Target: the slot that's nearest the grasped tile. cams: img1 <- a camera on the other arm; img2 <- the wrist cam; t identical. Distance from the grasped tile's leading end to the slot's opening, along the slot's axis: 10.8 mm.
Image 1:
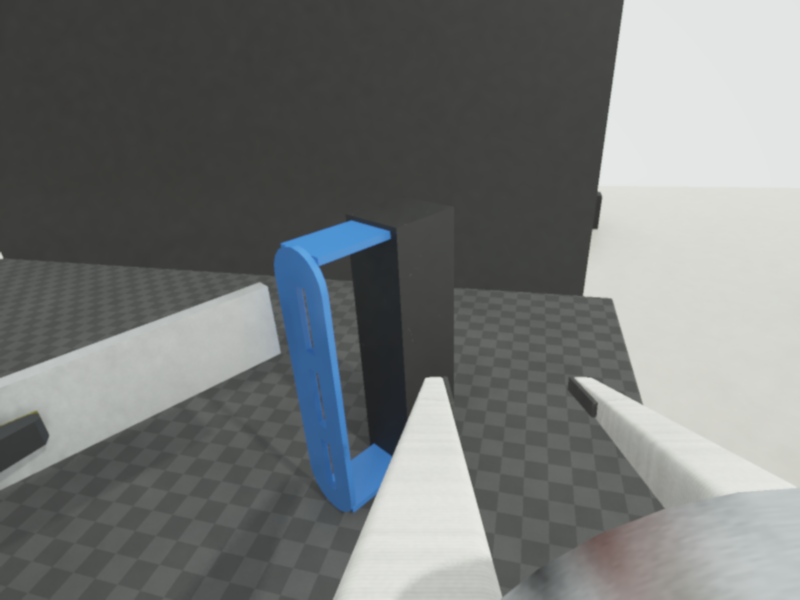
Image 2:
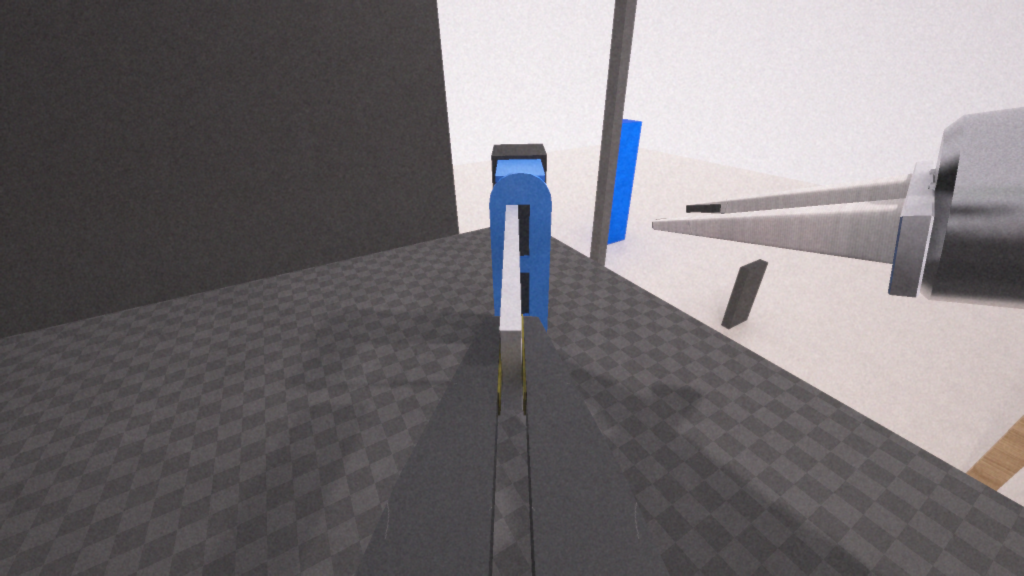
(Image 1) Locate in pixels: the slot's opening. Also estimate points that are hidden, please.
(305,321)

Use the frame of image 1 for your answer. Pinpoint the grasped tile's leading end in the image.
(270,318)

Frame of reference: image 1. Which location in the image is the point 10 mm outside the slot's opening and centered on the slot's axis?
(282,331)

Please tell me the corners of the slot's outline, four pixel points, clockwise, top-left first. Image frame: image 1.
(295,285), (304,289), (315,356), (306,350)

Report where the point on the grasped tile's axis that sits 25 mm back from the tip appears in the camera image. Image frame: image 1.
(206,346)

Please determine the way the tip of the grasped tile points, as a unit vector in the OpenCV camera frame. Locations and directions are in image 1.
[0.71, -0.35, 0.61]

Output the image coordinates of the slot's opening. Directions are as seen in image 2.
(523,232)

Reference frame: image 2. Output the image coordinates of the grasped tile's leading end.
(512,233)

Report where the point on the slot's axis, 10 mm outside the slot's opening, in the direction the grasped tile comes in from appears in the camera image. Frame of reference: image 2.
(524,240)

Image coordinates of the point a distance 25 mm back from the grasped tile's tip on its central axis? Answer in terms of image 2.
(512,256)

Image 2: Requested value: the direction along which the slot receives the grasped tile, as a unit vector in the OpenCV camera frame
[0.00, -0.51, 0.86]

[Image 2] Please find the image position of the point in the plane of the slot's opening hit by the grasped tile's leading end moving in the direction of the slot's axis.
(512,225)

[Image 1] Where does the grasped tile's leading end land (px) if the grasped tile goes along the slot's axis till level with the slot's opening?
(295,307)

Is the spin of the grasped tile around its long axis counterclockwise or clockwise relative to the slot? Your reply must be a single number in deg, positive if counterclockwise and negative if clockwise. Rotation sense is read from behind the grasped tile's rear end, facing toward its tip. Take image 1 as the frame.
0

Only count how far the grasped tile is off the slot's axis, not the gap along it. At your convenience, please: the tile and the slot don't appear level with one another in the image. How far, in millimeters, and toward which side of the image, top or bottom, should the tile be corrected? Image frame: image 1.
Toward the bottom, 6 mm

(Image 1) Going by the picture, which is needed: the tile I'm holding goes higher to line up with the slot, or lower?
lower

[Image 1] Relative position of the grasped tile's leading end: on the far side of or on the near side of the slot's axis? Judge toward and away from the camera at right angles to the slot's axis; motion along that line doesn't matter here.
far side

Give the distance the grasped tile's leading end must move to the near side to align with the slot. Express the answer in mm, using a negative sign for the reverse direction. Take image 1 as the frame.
3
